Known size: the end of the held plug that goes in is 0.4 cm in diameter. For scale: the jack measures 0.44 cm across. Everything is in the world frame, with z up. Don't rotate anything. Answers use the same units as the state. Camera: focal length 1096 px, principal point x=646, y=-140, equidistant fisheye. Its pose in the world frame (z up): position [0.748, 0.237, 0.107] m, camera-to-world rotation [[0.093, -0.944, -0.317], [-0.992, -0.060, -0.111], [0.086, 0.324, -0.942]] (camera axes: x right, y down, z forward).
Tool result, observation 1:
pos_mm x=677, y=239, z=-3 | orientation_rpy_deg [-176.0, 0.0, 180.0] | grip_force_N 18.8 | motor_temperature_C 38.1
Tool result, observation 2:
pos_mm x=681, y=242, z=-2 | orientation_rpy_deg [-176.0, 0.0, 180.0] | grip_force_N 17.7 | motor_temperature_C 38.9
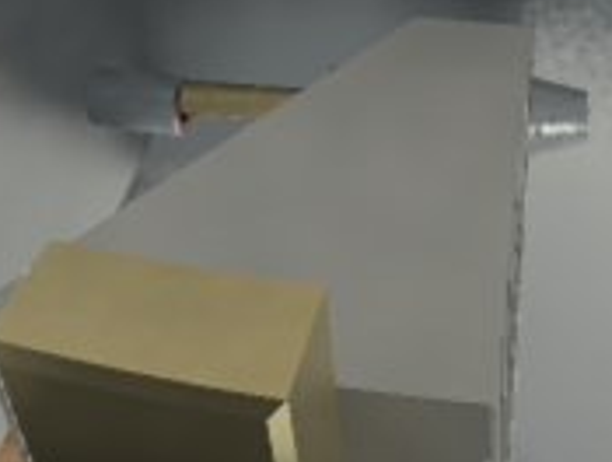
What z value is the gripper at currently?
-2
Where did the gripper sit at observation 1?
x=677, y=239, z=-3
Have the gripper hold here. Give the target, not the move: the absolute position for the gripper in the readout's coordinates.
x=681, y=242, z=-2
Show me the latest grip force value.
17.7 N
